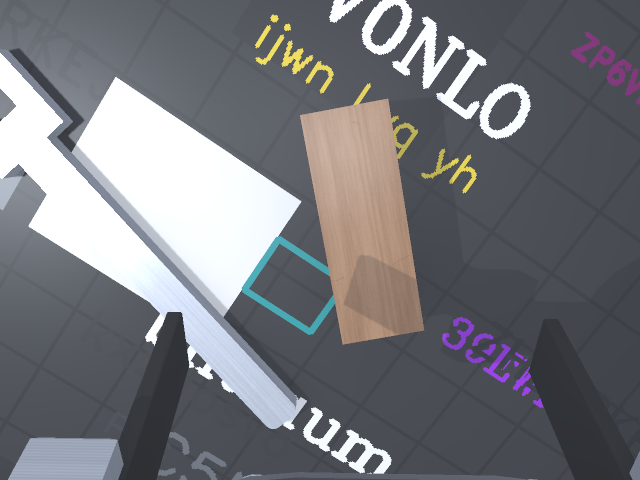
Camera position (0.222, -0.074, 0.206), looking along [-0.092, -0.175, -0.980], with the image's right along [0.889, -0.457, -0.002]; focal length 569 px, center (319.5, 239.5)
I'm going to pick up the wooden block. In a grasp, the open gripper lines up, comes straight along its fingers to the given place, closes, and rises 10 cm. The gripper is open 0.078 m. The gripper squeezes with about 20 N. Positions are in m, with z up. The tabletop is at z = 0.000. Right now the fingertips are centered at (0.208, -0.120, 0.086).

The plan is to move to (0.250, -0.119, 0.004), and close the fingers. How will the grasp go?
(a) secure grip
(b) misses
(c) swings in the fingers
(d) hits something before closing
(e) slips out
d
